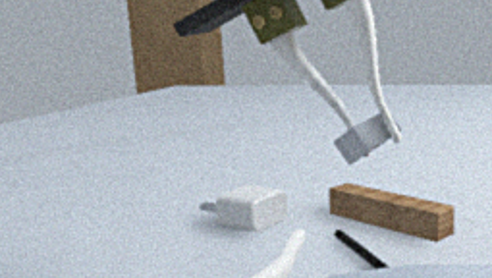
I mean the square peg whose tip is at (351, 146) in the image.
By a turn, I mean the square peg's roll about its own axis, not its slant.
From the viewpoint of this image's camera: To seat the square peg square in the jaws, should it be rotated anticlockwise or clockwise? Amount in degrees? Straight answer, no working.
11 degrees clockwise
